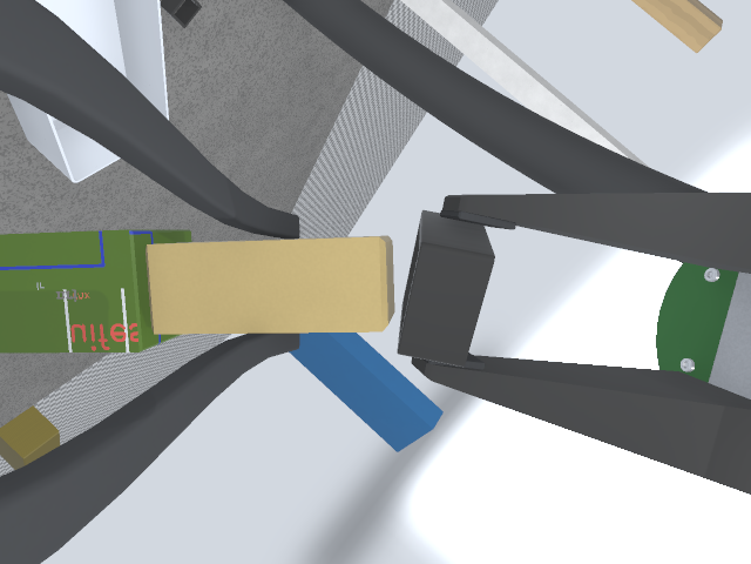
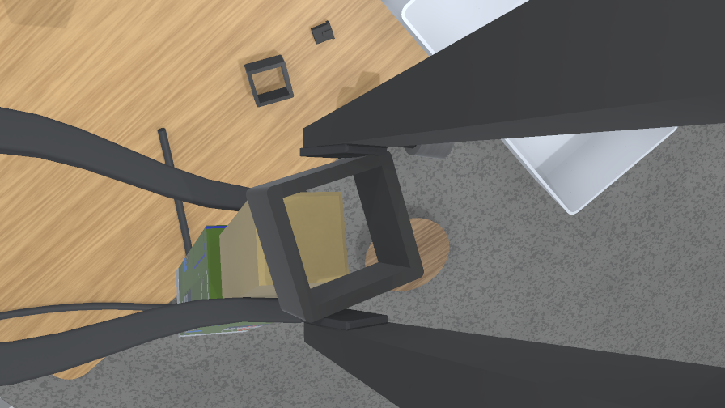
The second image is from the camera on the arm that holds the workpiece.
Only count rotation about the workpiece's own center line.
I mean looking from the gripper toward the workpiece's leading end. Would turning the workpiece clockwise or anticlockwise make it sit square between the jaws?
Clockwise
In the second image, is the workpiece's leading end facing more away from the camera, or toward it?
Away
